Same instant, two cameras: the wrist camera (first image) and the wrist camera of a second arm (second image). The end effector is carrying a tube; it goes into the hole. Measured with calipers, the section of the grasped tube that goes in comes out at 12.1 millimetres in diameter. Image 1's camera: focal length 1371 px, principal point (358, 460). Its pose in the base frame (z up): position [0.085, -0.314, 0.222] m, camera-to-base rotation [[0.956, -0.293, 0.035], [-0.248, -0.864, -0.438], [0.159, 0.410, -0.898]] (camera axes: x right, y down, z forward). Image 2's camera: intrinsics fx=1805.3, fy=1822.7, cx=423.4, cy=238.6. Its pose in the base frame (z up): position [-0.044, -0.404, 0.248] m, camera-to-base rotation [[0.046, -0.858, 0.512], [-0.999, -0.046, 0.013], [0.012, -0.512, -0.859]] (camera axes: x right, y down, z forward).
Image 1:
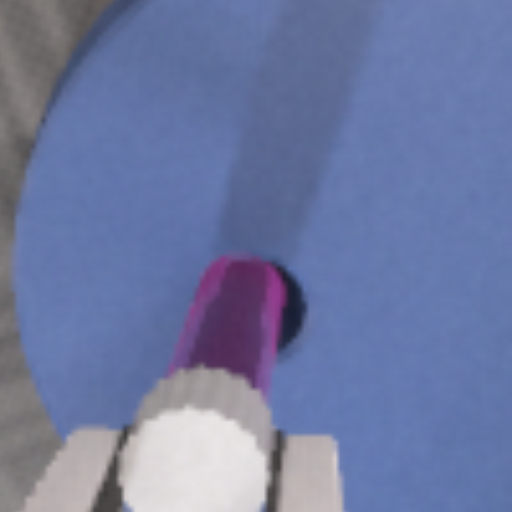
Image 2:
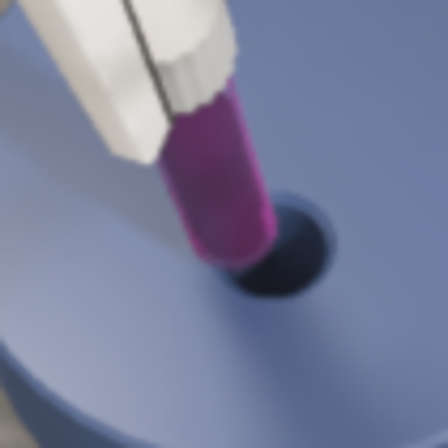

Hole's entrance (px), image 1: (256, 312)
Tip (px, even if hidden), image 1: (241, 293)
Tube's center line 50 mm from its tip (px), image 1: (206, 430)
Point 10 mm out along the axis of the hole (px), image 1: (262, 334)
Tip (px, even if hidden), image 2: (232, 230)
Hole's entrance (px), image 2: (273, 245)
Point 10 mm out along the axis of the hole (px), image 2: (269, 207)
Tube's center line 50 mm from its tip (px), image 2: (170, 57)
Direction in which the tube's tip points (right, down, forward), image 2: [0.04, 0.38, 0.92]
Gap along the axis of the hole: 5.3 mm
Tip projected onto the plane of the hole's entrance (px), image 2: (235, 250)
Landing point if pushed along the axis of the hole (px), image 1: (238, 282)
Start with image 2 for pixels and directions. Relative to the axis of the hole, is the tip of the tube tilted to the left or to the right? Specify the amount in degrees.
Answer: Right, 4.5°
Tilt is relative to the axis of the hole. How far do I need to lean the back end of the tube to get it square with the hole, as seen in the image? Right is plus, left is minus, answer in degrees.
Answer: 4.5°
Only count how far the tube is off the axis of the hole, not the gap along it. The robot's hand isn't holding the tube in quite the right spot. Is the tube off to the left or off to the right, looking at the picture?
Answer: It's off to the left.
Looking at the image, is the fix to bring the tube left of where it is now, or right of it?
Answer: The fix is to bring it right.
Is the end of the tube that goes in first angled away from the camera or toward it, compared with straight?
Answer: away
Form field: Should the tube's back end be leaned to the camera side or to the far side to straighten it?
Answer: The back end should be leaned 7.9° to the far side.
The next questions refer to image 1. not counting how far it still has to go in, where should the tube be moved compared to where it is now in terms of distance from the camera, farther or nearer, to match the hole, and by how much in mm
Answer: farther, 5.2 mm
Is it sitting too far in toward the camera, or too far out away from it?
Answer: Too far in toward the camera
